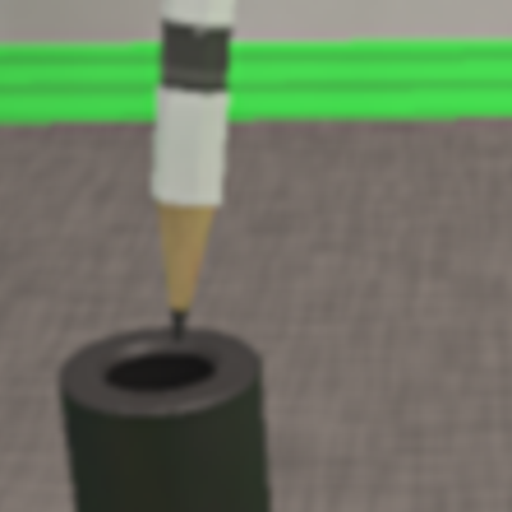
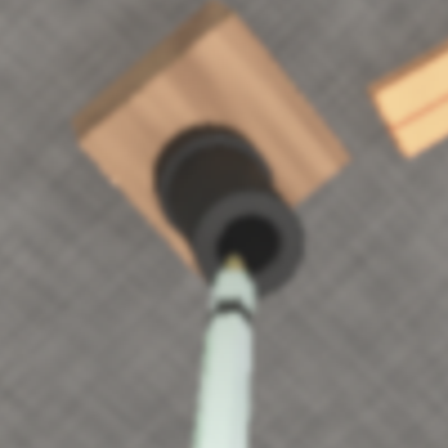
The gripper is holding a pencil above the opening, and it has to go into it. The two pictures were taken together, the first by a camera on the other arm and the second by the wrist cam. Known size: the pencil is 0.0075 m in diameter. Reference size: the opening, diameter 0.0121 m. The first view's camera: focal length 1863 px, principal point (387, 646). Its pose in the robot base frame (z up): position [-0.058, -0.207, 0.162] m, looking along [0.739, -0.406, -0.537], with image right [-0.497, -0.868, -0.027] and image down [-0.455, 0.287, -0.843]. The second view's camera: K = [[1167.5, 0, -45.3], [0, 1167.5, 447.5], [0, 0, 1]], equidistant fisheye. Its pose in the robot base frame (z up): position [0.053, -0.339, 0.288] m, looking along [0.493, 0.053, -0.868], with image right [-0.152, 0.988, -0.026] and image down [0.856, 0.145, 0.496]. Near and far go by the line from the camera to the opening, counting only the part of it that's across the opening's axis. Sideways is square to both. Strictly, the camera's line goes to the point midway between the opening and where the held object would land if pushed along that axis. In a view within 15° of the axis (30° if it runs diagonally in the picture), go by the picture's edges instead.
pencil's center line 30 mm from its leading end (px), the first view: (195, 55)
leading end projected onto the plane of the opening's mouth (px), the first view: (178, 354)
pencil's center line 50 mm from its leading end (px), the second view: (225, 380)
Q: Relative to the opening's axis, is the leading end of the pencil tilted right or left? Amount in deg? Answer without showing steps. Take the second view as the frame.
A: right, 12.0 degrees
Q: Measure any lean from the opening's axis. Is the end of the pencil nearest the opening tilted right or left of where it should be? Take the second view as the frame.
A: right
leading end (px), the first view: (177, 341)
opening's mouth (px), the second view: (250, 247)
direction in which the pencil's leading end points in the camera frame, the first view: [-0.10, 0.92, 0.38]
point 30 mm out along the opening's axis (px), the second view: (285, 307)
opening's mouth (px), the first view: (159, 365)
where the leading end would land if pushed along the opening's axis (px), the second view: (233, 252)
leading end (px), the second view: (234, 254)
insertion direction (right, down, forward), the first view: [0.03, 0.84, 0.54]
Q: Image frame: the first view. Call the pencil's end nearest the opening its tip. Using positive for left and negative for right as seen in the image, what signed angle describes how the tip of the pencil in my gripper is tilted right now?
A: 8.8°
